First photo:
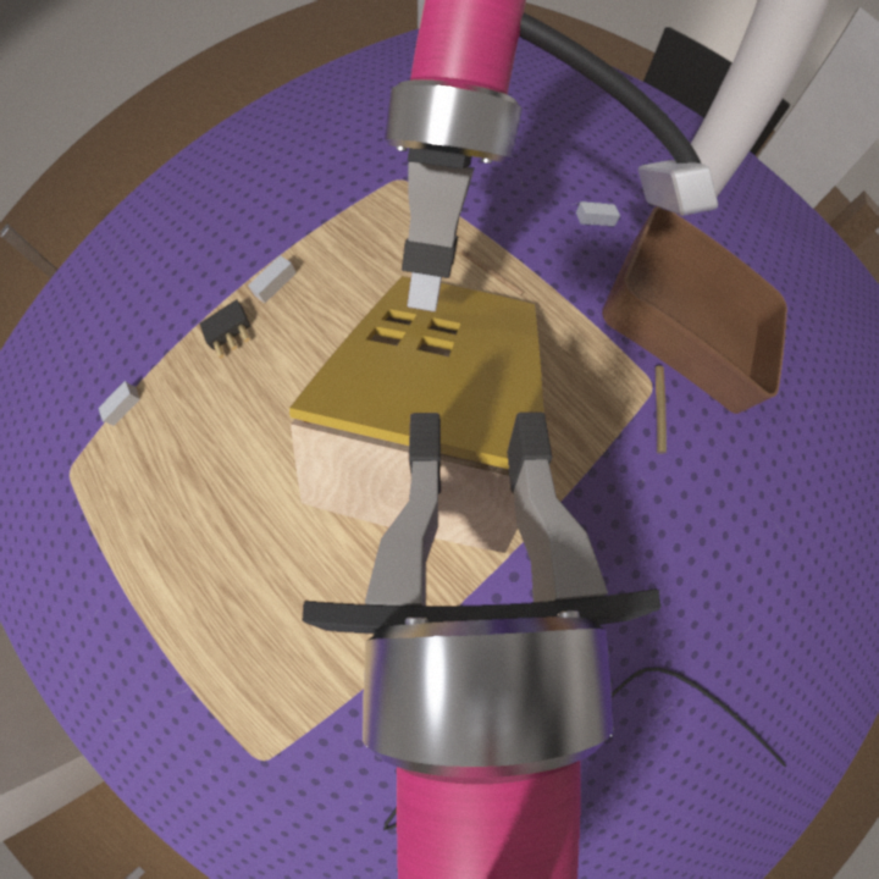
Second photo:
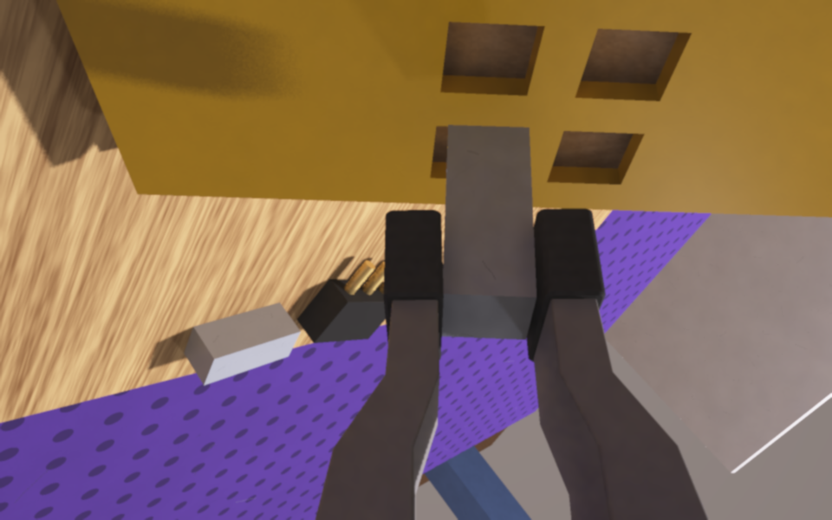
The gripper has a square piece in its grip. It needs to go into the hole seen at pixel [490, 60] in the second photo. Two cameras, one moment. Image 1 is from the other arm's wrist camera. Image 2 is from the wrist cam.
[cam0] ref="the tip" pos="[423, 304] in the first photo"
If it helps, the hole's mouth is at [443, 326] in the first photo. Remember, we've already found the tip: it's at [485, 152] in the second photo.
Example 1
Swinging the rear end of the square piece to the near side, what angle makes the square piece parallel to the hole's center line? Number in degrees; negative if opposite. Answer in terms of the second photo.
-1
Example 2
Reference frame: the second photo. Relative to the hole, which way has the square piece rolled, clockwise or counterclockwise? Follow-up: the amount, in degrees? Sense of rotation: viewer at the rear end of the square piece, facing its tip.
4° counterclockwise
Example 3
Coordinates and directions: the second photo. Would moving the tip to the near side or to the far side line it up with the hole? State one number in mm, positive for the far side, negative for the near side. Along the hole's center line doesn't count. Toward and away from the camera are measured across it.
-13.3
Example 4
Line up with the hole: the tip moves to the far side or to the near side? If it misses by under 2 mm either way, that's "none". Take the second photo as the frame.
near side
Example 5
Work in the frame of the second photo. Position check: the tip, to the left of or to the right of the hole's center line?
left
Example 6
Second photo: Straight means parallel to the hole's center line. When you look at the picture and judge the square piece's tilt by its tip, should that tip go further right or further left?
The tip should go further left.
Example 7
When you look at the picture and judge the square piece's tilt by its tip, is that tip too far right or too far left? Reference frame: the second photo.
The tip is too far right.
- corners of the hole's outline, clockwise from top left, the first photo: [432, 317], [460, 323], [456, 335], [426, 328]
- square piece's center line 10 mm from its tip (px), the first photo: [425, 287]
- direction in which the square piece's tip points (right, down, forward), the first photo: [-0.16, 0.78, 0.61]
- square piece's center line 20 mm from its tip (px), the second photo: [485, 238]
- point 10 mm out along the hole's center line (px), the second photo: [493, 100]
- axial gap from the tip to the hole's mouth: 10.6 mm
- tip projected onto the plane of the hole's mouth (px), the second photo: [483, 112]
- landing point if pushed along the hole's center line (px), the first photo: [420, 321]
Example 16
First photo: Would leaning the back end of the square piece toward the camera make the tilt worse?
No
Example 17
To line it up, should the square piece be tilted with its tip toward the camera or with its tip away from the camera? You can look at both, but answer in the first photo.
Tilt it 3° with its tip away from the camera.
